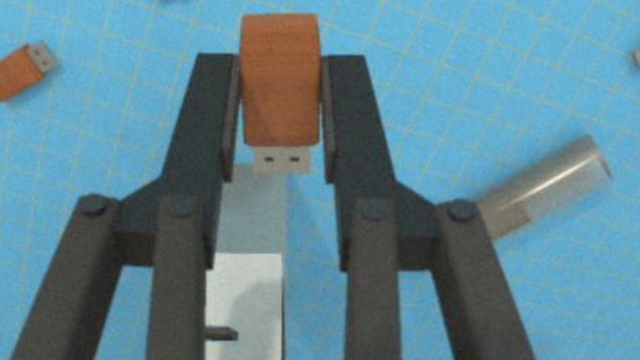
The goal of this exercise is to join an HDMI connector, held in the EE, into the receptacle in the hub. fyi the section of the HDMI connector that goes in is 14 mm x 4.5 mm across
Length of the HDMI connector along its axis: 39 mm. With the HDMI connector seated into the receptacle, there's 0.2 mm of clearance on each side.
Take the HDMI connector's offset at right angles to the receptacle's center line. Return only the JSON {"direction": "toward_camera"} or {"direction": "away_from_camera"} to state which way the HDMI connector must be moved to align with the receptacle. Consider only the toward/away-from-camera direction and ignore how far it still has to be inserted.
{"direction": "toward_camera"}

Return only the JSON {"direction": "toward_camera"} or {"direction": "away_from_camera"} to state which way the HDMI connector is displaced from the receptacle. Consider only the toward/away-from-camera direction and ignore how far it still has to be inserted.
{"direction": "away_from_camera"}

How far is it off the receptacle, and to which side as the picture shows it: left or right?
21 mm to the right

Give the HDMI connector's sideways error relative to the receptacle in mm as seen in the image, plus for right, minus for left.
+21 mm

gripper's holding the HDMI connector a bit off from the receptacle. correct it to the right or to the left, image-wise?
to the left

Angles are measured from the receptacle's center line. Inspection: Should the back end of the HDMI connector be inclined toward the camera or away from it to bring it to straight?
The back end should be inclined 2° toward the camera.

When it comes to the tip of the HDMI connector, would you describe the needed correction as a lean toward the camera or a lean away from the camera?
Away

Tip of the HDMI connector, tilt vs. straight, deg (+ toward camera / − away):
2°
